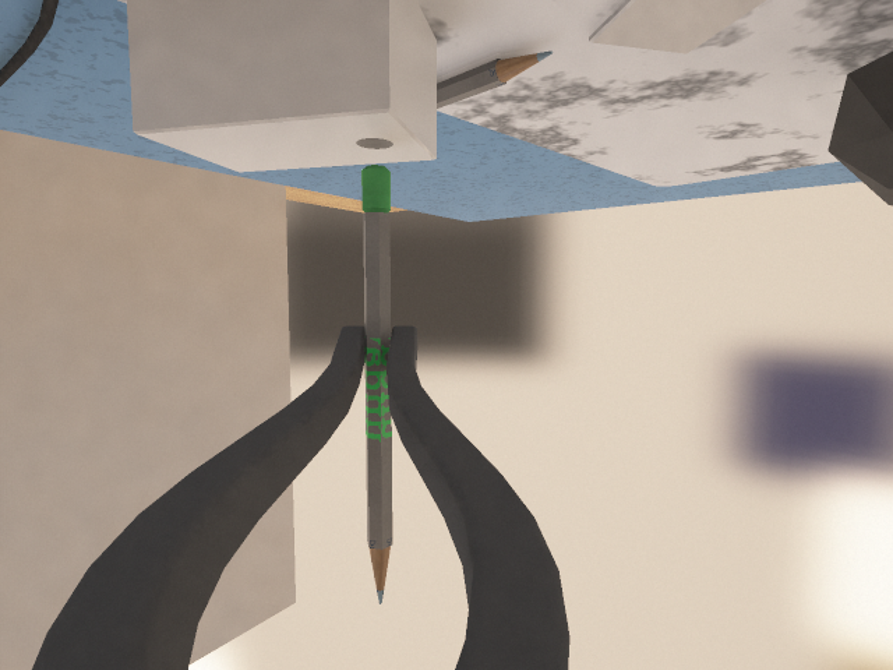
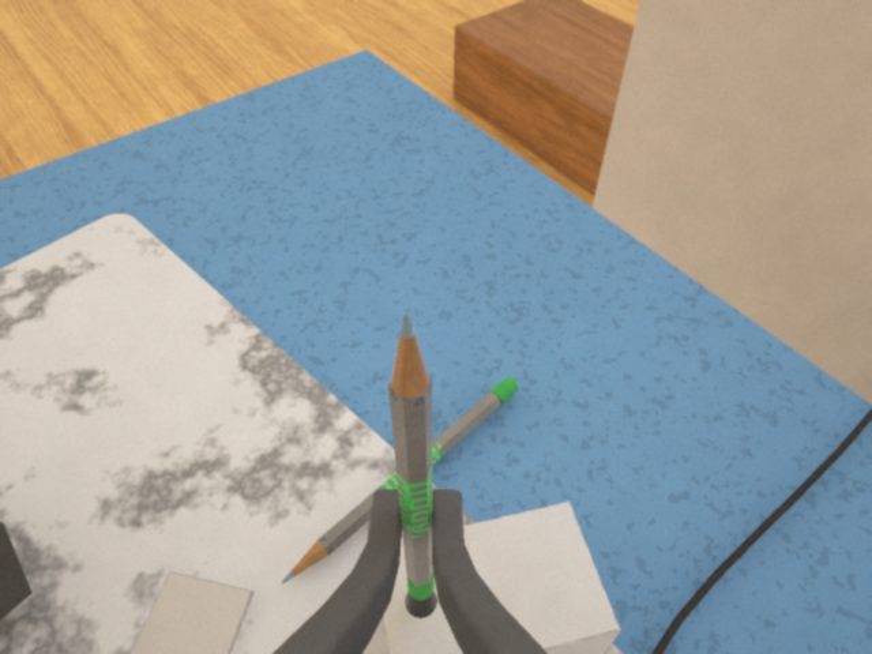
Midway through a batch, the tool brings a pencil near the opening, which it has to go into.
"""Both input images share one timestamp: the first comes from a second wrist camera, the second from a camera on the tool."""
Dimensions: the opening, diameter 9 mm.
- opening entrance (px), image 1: (374, 143)
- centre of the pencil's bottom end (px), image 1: (376, 167)
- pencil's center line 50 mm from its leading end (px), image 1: (378, 367)
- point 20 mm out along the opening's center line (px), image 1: (375, 227)
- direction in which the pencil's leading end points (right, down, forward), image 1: [0.00, -1.00, -0.08]
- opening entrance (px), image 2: (421, 601)
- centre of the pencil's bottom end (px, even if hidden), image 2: (420, 587)
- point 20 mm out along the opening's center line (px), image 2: (419, 575)
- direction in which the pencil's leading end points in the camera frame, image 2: [0.00, 0.64, 0.76]
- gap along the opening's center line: 5 mm
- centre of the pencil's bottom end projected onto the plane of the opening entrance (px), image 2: (421, 594)
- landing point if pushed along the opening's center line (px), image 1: (375, 146)
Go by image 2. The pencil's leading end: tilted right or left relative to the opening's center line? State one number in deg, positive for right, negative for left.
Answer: 0
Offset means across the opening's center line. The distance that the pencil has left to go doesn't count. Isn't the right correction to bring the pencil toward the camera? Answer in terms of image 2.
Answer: Yes
